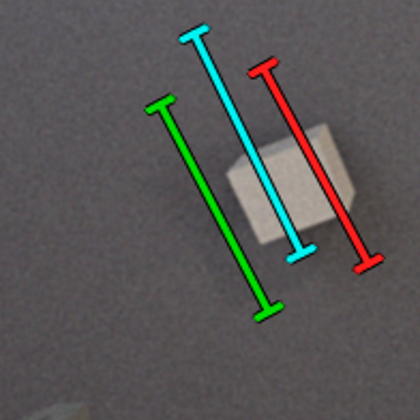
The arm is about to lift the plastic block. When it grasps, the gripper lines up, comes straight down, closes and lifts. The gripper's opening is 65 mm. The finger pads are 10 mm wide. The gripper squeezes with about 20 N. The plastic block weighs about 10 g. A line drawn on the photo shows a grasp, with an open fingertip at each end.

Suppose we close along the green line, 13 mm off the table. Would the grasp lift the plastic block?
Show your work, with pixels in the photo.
Open fingertips: [160, 104] and [268, 311]
Way in: clear.
Between the pads: nothing. They close 5 mm to the side of it.
Answer: No
